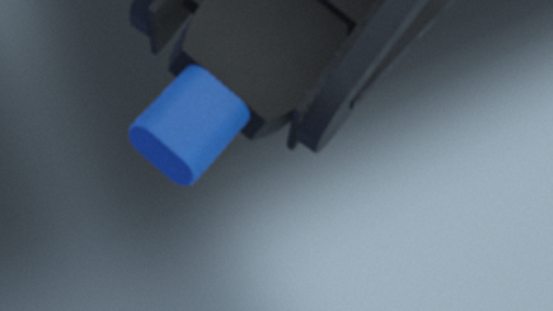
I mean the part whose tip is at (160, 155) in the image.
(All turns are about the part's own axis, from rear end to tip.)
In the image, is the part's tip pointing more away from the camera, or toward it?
toward
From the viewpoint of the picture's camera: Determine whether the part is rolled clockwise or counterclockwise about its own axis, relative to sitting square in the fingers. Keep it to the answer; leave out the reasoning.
clockwise
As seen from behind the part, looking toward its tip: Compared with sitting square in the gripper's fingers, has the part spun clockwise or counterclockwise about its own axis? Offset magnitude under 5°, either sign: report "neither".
counterclockwise
